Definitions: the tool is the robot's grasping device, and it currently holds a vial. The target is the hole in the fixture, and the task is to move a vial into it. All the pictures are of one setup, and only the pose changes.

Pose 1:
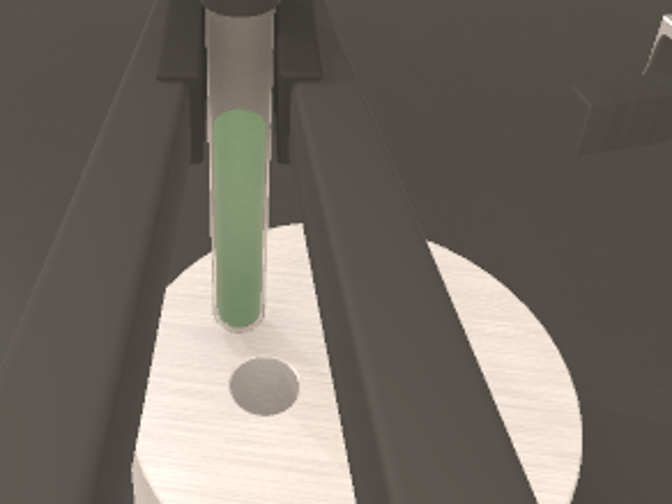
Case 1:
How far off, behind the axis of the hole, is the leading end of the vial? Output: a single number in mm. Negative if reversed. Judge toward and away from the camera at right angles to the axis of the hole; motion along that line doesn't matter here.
15.2
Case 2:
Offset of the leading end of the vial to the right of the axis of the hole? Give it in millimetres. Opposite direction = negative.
-5.5
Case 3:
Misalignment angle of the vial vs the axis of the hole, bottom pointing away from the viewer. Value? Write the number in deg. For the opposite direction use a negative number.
7
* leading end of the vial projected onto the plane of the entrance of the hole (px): [239, 324]

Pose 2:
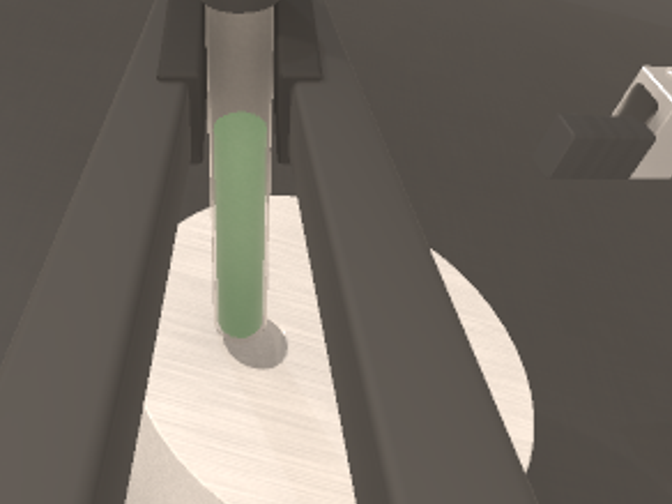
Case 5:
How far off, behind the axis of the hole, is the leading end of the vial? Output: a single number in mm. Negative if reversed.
0.0
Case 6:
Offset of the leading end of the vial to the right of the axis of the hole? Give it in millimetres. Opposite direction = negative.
-4.3
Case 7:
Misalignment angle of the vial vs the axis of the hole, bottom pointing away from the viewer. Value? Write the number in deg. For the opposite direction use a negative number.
6
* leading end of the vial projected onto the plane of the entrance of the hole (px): [237, 332]

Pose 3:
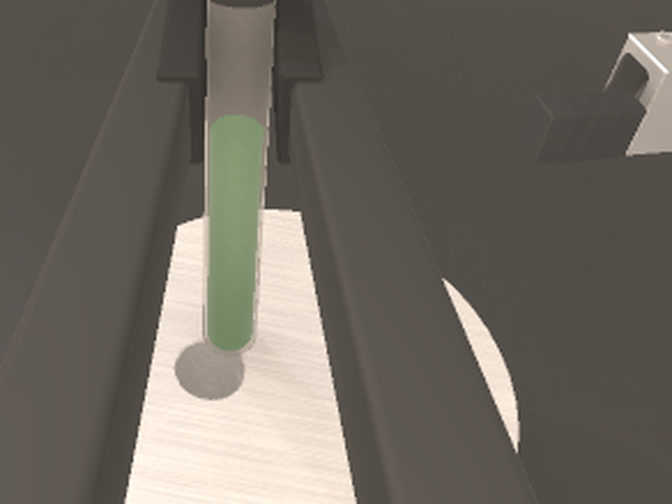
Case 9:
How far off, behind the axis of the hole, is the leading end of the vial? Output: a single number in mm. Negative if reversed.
8.0
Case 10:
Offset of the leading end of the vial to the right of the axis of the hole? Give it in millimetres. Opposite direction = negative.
3.0
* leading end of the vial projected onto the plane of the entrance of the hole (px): [229, 338]

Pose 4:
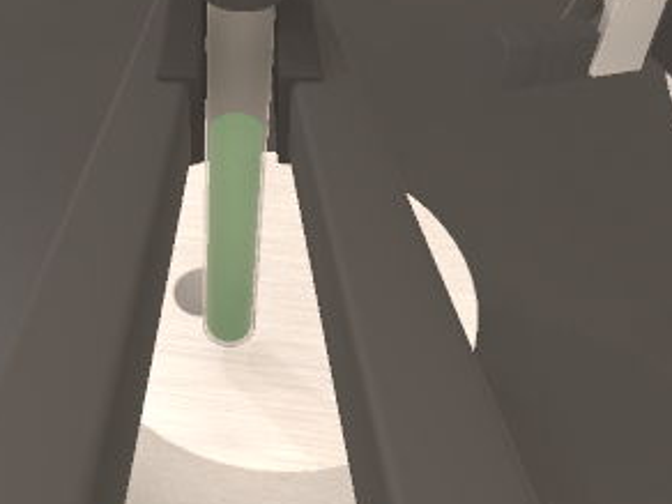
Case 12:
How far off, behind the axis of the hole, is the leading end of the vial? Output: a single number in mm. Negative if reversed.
-14.9
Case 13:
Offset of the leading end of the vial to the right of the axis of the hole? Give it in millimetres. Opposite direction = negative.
5.2
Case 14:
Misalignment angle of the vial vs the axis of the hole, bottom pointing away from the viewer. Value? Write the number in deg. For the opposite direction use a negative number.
-1
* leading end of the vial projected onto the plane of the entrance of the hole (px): [228, 344]

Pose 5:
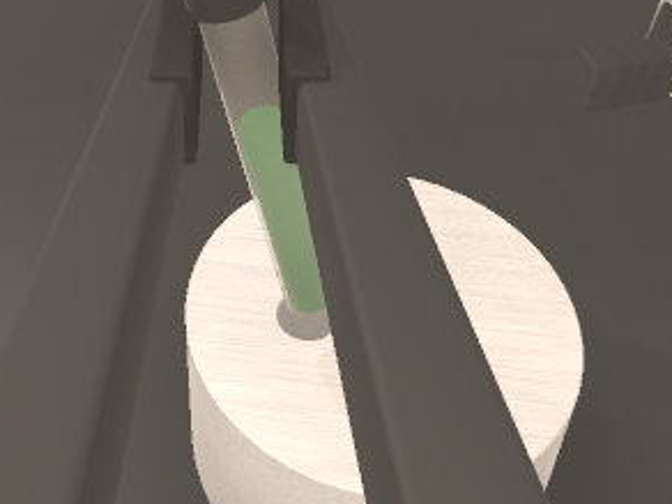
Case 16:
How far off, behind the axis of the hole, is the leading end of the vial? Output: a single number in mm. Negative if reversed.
-5.8
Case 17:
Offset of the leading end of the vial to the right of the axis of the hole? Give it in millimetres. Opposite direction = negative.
0.6
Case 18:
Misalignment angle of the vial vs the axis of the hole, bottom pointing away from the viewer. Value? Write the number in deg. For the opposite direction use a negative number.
6
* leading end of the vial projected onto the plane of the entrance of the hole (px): [308, 335]

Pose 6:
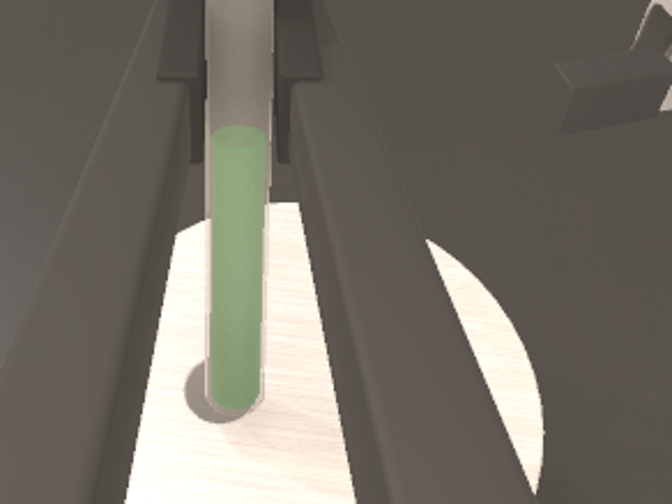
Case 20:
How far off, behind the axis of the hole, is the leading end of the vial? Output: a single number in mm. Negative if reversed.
-4.3
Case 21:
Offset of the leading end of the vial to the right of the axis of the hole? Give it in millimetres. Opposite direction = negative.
2.7
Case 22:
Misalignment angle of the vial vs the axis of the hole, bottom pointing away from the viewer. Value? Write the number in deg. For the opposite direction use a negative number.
-20
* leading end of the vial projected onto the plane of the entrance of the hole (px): [234, 408]

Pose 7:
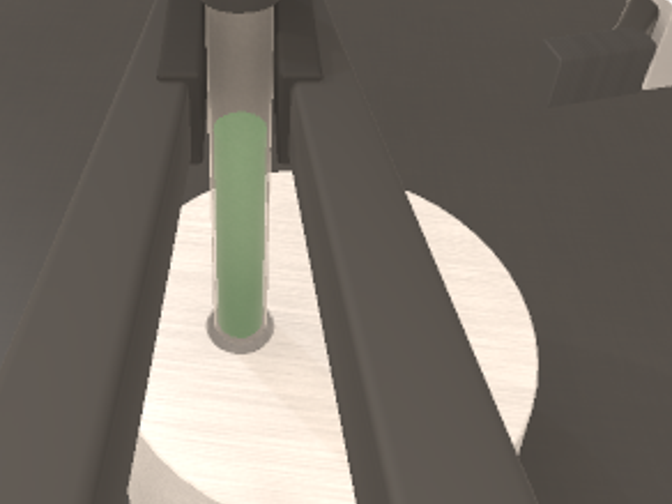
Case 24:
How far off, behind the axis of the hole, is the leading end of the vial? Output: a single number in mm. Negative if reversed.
0.0
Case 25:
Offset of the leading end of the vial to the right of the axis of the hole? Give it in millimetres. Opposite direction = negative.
0.0
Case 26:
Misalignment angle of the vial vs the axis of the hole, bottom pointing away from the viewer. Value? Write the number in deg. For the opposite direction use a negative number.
0
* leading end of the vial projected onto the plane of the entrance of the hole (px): [240, 324]

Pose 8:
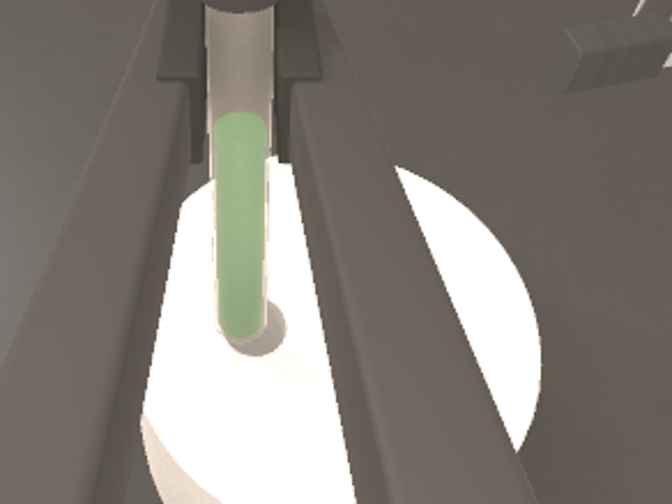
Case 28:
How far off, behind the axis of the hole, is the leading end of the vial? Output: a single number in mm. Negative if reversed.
-2.9
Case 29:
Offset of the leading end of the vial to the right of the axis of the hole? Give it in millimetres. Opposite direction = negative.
-3.1
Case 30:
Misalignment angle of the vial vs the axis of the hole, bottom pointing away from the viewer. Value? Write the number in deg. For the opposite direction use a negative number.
-10
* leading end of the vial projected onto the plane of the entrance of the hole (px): [240, 336]
